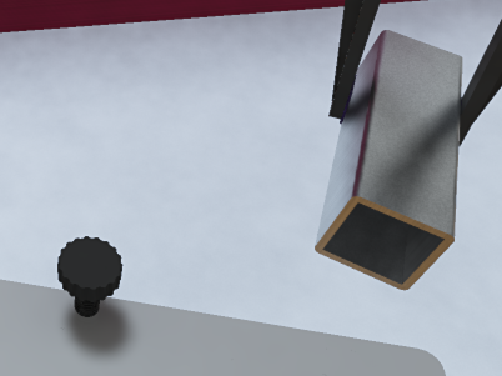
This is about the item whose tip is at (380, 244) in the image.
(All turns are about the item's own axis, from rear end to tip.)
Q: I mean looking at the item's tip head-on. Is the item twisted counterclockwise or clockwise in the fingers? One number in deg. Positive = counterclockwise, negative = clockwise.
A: -11
